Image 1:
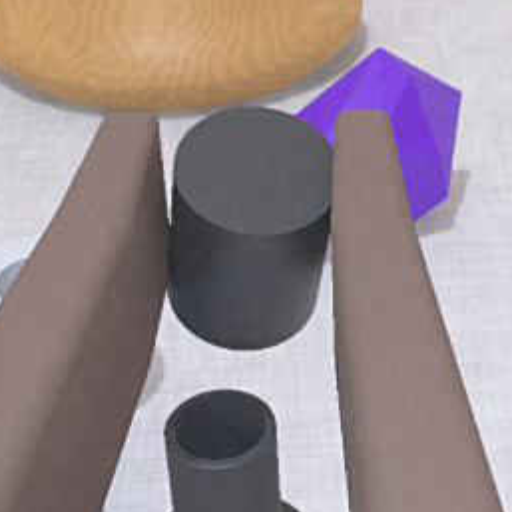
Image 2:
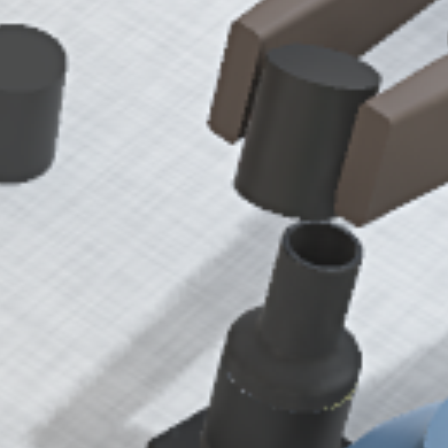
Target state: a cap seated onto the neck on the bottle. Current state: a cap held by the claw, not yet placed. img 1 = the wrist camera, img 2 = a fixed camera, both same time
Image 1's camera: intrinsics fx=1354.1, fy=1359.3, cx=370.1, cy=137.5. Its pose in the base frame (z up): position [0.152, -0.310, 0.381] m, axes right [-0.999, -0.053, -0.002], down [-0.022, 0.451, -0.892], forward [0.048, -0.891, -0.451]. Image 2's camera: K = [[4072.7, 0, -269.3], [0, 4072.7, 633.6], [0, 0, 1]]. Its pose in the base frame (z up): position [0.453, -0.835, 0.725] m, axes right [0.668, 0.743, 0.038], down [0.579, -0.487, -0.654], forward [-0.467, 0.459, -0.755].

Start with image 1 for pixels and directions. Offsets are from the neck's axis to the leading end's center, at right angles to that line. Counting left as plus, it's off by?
-4.0 mm

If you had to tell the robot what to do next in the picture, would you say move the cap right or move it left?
I'd say move it left.

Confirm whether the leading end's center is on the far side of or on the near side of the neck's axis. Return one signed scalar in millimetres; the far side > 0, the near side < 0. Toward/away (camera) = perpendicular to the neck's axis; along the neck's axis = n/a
9.2

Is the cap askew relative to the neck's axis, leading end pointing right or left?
left

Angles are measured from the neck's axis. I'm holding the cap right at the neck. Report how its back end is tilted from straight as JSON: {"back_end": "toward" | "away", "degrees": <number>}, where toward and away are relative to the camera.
{"back_end": "toward", "degrees": 17}

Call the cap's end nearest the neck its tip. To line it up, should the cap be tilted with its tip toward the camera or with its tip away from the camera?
Tilt it 17° with its tip toward the camera.
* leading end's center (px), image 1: [242, 288]
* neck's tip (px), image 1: [220, 426]
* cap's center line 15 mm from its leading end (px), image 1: [252, 209]
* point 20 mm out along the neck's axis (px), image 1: [208, 292]
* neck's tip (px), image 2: [322, 245]
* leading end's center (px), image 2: [288, 197]
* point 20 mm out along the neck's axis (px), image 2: [349, 147]
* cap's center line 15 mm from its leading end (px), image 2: [312, 108]
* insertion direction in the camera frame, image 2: [-0.10, 0.69, 0.71]
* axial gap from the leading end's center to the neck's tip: 13.0 mm
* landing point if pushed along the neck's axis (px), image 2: [272, 261]
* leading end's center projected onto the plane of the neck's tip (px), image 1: [248, 371]

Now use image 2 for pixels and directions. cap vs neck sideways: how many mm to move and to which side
7.1 mm, right
